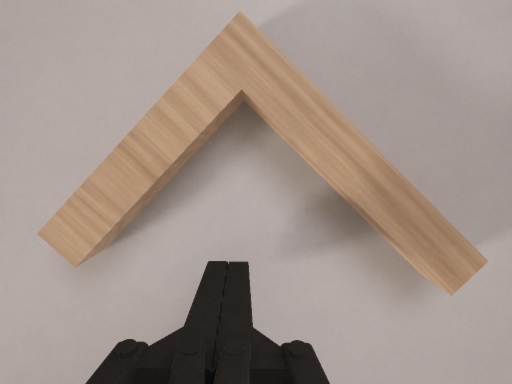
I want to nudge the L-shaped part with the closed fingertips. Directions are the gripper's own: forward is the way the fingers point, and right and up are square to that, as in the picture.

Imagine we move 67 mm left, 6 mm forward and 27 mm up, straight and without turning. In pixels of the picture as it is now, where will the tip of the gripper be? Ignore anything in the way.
[43, 207]

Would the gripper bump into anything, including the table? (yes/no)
yes
